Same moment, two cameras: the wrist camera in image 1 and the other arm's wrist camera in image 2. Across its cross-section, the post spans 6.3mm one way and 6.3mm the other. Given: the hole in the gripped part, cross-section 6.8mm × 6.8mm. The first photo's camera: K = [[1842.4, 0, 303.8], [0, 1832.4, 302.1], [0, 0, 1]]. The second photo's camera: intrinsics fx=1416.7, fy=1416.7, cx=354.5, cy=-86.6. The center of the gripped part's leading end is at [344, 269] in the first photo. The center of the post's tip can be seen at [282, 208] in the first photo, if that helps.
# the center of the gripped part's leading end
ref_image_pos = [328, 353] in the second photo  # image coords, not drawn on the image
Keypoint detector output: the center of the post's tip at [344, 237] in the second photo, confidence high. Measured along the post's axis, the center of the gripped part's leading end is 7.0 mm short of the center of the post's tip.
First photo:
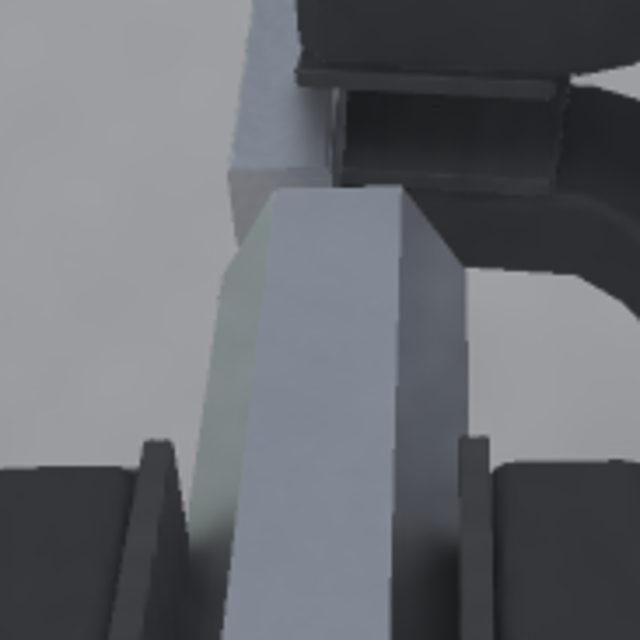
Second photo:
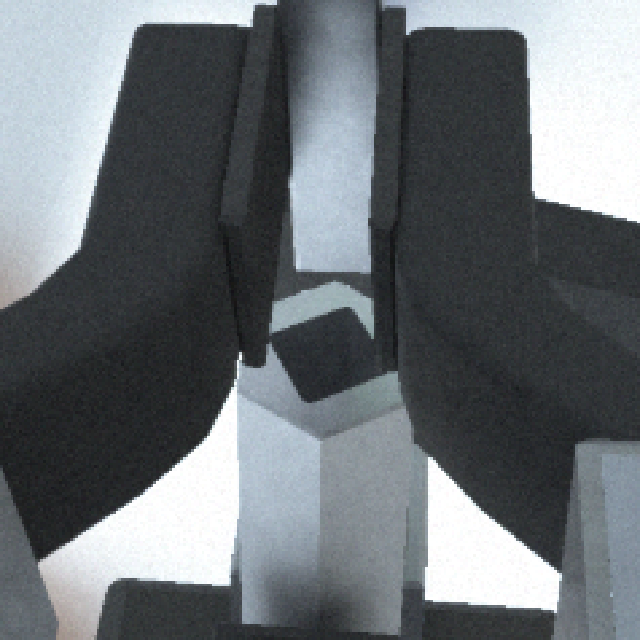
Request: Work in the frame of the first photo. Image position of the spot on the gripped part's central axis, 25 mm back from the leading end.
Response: [323, 593]
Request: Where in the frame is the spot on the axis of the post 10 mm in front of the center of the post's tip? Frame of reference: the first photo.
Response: [270, 318]
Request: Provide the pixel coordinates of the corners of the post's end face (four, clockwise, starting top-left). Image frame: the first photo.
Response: [226, 169], [330, 166], [337, 246], [236, 248]
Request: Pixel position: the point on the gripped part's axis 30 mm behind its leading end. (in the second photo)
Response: [324, 606]
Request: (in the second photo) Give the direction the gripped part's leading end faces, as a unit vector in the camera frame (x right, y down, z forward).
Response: [0.02, -0.85, -0.53]
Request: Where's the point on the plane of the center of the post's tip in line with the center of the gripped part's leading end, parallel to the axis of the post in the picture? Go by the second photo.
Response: [324, 282]
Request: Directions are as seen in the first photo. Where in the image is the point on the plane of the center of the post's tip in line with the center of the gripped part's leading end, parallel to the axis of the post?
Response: [349, 194]
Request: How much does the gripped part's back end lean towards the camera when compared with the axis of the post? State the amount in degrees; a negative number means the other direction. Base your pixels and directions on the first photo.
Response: 3
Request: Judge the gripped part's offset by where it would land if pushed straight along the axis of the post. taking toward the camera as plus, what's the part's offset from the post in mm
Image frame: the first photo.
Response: +1.6 mm
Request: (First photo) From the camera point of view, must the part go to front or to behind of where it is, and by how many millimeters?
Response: To behind, 1.6 mm
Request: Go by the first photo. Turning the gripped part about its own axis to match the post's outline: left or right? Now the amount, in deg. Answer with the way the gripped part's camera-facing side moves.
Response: left, 30°
